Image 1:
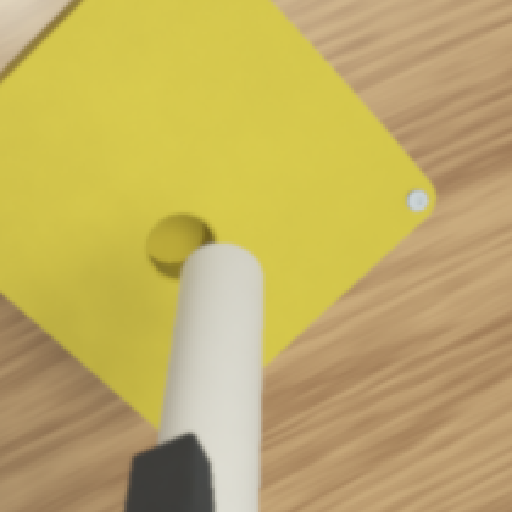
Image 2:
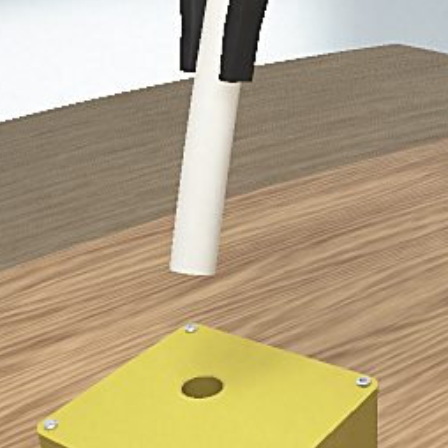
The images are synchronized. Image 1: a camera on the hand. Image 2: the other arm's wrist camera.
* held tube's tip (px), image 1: [222, 279]
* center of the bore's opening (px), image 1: [182, 248]
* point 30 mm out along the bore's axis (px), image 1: [205, 283]
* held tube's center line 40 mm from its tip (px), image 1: [211, 410]
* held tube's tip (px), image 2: [192, 271]
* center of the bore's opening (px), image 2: [202, 385]
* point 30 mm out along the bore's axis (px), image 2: [194, 313]
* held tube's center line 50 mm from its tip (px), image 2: [211, 121]
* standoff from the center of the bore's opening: 49.1 mm
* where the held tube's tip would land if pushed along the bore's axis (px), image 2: [205, 394]
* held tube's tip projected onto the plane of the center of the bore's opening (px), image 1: [180, 221]
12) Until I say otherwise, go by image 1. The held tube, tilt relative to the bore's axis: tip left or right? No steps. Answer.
right
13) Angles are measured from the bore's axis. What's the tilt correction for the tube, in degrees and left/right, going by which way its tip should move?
13° left
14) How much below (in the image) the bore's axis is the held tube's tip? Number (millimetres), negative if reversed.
-6.5
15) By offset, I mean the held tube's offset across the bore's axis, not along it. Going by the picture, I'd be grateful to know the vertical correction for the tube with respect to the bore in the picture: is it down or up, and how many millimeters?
Down, 6.5 mm
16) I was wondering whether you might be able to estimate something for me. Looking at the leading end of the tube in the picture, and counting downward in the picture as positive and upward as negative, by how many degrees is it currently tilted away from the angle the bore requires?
-15°
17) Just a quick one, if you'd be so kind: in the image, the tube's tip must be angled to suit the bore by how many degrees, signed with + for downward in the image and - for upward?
+15°
